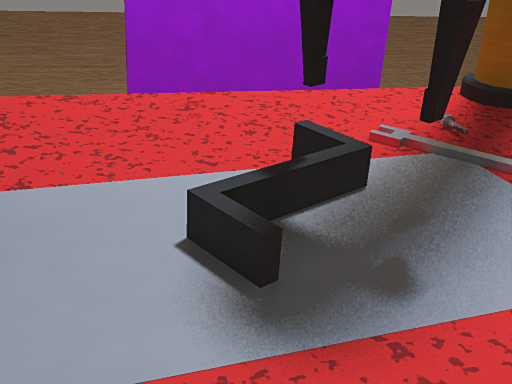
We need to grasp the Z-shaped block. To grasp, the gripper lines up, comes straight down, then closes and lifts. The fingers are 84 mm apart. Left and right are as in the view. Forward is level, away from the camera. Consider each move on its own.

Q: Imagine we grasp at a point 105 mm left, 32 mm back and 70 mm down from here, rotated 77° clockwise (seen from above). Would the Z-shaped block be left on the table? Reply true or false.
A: true

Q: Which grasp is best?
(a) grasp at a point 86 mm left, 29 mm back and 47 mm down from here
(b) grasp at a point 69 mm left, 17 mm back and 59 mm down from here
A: (b)

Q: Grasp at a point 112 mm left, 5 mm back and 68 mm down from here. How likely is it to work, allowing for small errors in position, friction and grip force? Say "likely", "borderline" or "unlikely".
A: borderline

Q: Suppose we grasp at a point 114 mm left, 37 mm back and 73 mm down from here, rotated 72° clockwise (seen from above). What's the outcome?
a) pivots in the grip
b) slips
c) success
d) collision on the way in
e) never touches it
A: b

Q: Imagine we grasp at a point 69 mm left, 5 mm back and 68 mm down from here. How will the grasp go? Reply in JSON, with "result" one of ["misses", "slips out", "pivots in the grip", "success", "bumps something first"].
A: {"result": "success"}

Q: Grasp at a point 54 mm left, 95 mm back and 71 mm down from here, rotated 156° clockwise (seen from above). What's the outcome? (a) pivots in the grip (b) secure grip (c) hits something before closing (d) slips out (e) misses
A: d

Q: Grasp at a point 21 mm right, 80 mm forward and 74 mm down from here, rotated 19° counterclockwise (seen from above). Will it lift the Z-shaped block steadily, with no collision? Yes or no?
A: No

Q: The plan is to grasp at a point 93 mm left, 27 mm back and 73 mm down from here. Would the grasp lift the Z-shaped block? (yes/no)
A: yes
